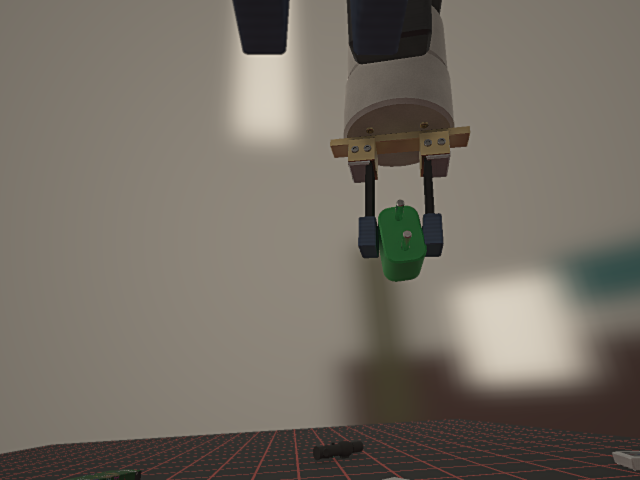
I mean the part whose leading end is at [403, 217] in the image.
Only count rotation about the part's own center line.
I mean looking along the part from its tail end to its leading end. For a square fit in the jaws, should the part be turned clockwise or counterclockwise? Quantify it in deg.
10° counterclockwise
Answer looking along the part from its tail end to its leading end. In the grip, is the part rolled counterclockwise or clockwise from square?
Clockwise
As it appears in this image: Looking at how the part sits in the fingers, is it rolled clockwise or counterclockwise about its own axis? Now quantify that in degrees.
10° counterclockwise
